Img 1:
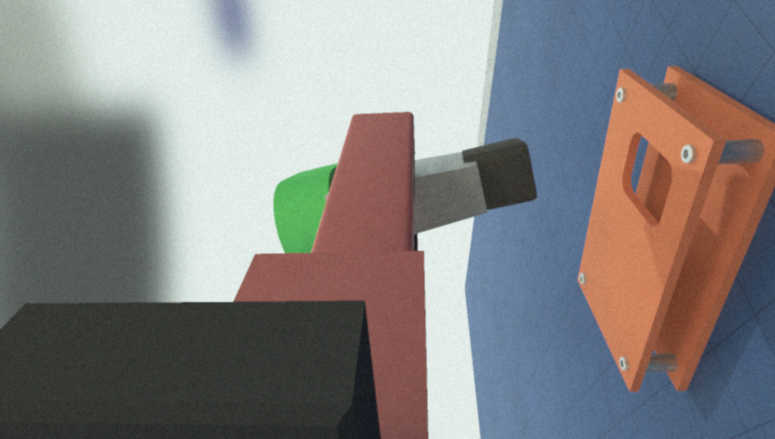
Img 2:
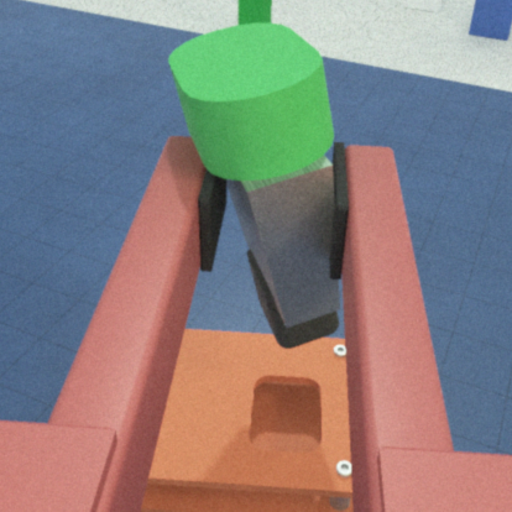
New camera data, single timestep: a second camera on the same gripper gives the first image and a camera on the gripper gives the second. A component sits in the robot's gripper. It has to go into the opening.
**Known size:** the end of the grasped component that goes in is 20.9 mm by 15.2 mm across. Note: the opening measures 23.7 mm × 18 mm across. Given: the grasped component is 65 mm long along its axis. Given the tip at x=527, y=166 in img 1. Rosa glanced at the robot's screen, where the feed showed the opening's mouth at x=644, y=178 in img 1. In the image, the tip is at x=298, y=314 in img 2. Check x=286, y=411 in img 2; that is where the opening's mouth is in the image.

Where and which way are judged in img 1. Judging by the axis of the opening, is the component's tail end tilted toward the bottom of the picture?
Yes
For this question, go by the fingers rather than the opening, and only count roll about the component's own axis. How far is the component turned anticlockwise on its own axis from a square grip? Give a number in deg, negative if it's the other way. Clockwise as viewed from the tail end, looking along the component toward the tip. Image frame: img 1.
19.7
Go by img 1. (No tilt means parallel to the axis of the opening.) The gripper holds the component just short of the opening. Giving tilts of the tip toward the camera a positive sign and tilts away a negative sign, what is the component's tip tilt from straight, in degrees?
+7.0°
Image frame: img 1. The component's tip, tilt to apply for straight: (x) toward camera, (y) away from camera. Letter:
y
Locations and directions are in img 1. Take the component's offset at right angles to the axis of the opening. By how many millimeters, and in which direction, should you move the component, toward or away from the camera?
4.8 mm toward the camera
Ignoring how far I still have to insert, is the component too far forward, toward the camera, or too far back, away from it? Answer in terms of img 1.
It's too far back.
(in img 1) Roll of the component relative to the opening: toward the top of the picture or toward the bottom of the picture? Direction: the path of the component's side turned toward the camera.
Up
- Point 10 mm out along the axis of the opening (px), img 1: x=604, y=180
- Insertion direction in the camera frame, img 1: [1.00, -0.04, -0.06]
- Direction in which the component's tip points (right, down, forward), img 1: [0.96, -0.21, -0.19]
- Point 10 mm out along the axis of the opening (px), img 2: x=287, y=386
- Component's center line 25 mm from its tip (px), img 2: x=279, y=231
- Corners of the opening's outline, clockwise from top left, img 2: x=255, y=374, x=321, y=378, x=321, y=454, x=247, y=449
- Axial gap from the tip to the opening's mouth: 28.4 mm
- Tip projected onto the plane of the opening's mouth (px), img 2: x=293, y=393
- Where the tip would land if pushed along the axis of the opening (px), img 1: x=635, y=162
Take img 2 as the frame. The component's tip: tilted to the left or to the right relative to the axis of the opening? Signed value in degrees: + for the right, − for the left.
12.6
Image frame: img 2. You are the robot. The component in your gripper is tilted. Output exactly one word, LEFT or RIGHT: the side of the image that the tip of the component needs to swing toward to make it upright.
LEFT
